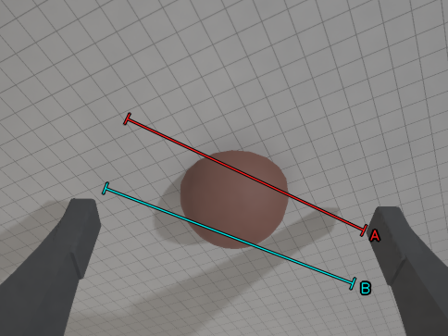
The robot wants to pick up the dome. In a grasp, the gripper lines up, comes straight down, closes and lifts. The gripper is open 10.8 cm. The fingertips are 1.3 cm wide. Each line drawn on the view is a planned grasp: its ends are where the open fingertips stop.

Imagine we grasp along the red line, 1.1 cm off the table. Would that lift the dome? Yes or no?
No
